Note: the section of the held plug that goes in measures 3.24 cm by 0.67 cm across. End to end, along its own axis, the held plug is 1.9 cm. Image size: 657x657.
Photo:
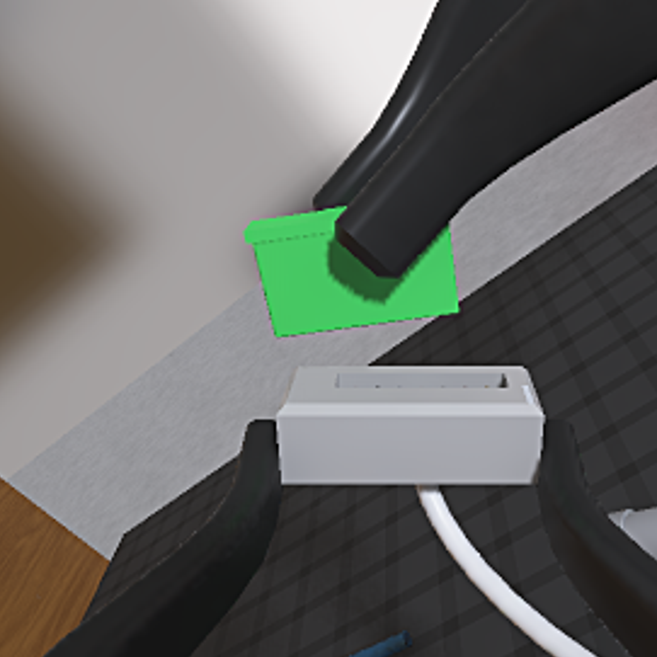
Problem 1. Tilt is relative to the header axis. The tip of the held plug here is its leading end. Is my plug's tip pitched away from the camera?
Yes.
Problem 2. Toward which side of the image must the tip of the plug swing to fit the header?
Left
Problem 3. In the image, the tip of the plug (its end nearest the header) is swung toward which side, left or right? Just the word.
right
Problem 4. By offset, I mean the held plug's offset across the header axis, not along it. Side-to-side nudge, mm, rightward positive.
9.8 mm
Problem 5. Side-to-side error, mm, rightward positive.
-9.8 mm
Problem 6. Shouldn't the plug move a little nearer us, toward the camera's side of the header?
No
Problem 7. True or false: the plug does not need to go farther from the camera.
False
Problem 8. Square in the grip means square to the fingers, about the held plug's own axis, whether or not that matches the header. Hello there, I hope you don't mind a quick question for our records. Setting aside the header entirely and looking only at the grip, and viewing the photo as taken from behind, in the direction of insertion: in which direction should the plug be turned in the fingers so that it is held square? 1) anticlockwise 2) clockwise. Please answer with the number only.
1
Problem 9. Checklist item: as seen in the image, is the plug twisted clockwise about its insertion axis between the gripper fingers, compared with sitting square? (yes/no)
Yes
